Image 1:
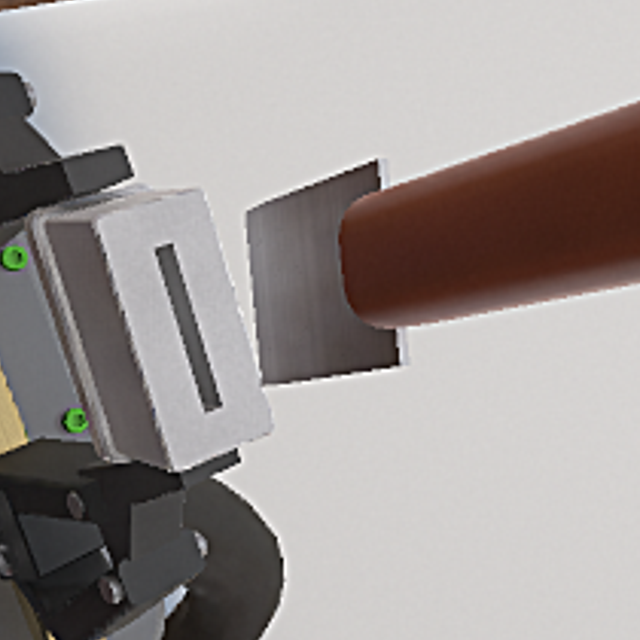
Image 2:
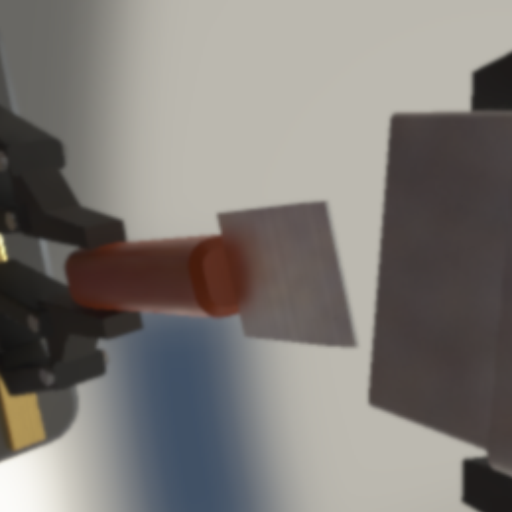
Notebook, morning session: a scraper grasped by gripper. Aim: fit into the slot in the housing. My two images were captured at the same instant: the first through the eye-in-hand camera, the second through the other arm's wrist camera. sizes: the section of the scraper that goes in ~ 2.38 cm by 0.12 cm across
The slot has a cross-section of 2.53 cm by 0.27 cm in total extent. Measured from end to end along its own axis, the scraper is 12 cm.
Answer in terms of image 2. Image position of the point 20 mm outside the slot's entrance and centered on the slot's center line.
[341, 247]
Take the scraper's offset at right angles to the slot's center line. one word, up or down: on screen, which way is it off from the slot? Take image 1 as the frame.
up
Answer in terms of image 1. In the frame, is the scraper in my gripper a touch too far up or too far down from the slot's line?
up
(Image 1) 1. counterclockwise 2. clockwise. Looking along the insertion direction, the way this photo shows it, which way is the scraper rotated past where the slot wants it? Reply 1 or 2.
2
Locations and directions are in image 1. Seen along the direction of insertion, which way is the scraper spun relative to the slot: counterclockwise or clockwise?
It's spun clockwise.
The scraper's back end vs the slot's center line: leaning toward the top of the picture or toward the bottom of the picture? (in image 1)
Up
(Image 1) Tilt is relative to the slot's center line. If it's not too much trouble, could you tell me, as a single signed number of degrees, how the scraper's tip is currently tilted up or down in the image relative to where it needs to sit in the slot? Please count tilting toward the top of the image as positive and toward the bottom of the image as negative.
-8°
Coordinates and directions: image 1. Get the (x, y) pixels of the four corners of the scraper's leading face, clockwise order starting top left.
[244, 211], [248, 211], [265, 385], [261, 386]
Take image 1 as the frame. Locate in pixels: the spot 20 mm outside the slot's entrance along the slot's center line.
[242, 334]
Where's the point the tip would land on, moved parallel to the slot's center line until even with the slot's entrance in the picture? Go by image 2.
[434, 294]
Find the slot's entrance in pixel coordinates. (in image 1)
[188, 328]
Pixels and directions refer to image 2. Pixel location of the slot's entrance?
[425, 262]
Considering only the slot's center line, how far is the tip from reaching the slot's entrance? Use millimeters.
22.4 mm
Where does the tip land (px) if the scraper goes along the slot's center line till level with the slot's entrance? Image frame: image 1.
[194, 294]
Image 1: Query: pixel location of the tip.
[255, 298]
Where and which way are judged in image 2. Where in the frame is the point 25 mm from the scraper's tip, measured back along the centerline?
[267, 275]
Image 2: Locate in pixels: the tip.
[342, 274]
